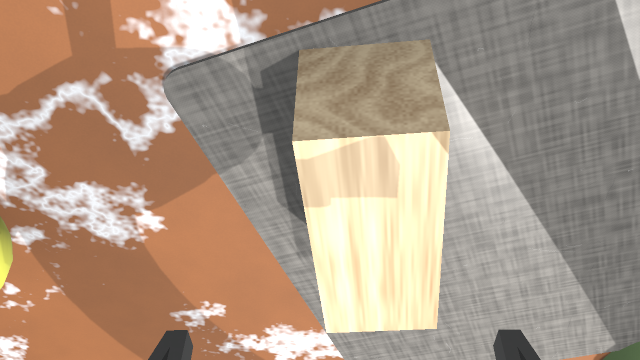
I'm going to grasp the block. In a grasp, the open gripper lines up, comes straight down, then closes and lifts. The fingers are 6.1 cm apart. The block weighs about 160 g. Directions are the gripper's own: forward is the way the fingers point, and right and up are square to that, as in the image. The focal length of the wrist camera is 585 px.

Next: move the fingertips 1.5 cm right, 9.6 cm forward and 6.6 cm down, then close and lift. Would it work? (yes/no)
yes
